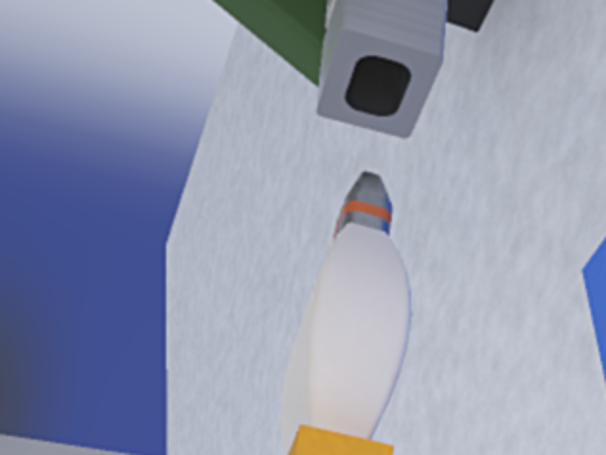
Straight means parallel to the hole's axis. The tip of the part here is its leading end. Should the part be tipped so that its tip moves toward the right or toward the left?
Its tip should move toward the left.
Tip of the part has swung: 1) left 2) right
2
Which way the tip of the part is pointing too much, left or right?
It points too much to the right.
